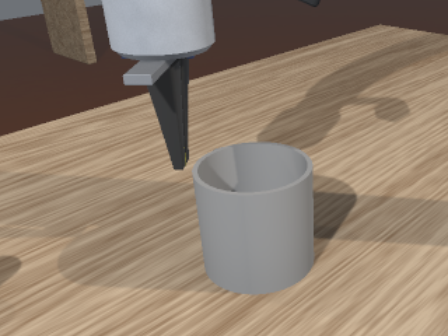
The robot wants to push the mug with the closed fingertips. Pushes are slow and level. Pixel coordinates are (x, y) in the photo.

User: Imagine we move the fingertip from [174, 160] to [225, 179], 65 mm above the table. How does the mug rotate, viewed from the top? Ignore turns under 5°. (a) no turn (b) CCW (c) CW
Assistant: b
